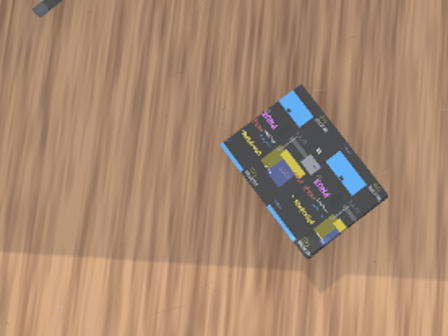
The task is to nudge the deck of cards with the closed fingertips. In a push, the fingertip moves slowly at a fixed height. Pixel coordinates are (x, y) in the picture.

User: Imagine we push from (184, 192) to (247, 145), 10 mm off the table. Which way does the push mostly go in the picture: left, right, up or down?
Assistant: right

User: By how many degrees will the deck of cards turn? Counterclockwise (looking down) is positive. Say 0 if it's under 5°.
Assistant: -14
